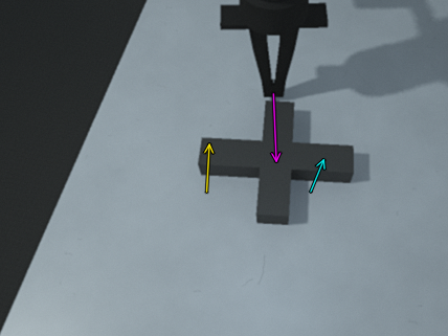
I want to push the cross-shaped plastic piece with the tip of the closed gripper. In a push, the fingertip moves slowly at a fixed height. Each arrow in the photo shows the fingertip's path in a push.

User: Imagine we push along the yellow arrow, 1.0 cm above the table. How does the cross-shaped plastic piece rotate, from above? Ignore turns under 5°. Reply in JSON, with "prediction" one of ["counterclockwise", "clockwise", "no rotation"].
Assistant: {"prediction": "clockwise"}
